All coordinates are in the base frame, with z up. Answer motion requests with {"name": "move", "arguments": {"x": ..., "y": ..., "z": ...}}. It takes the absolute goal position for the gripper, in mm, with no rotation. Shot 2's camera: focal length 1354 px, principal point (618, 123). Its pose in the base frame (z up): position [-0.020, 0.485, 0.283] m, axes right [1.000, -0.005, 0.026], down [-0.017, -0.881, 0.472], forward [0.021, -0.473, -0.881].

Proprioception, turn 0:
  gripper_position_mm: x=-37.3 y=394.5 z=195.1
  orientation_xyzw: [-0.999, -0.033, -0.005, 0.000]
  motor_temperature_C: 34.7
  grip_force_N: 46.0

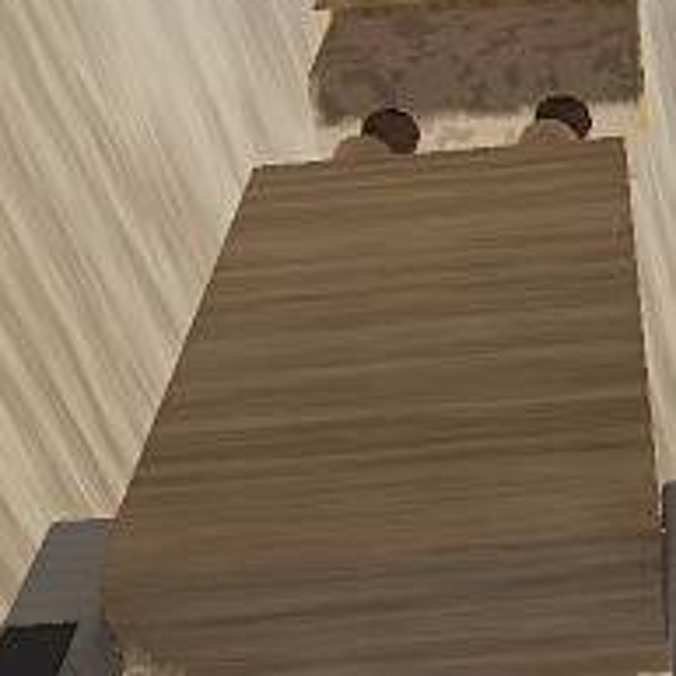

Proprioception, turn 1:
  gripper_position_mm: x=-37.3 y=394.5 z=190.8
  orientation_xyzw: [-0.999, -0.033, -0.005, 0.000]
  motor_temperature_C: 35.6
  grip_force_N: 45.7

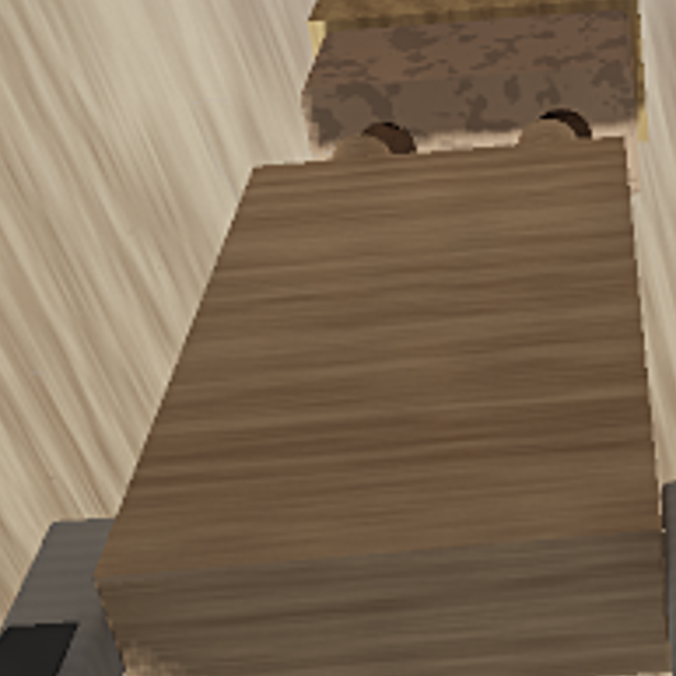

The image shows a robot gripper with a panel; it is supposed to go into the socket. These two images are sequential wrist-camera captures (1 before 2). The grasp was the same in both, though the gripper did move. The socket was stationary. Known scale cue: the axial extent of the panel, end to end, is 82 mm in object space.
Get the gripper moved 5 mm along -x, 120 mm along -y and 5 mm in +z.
{"name": "move", "arguments": {"x": -42.3, "y": 274.5, "z": 195.8}}
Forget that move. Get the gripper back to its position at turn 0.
{"name": "move", "arguments": {"x": -37.3, "y": 394.5, "z": 195.1}}
